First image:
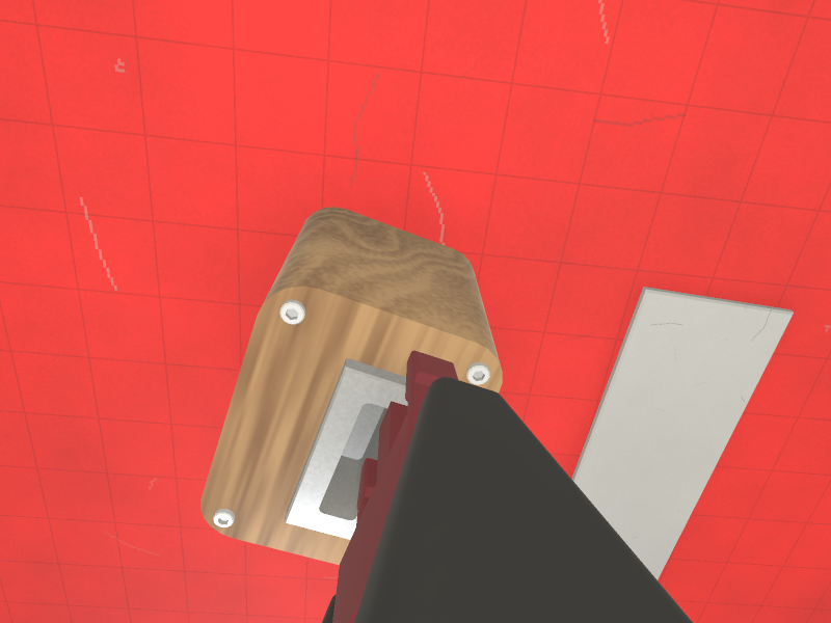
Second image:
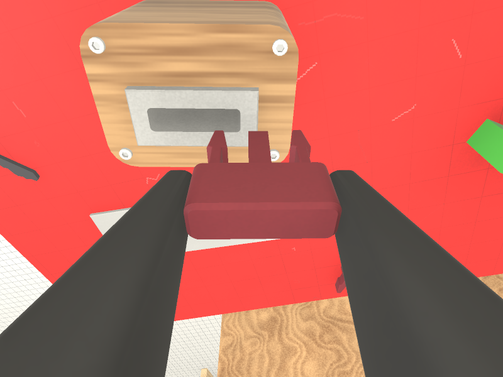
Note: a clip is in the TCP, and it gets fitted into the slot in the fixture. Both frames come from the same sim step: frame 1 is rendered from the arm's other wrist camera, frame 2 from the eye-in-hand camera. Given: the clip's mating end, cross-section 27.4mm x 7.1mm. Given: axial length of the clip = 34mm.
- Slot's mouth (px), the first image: (359, 465)
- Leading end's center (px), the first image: (405, 418)
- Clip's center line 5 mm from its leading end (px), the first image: (405, 437)
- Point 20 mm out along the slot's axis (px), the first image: (350, 550)
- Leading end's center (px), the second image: (257, 141)
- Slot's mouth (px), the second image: (194, 120)
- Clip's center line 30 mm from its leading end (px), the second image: (261, 210)
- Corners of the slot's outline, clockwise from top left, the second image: (146, 108), (240, 109), (240, 132), (151, 131)
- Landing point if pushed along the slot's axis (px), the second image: (257, 127)
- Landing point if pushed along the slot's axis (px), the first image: (405, 387)
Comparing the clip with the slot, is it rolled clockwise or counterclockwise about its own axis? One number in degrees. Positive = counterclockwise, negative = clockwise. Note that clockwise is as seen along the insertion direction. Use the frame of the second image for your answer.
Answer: 1
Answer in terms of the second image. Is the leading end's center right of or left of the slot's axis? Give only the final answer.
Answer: Right
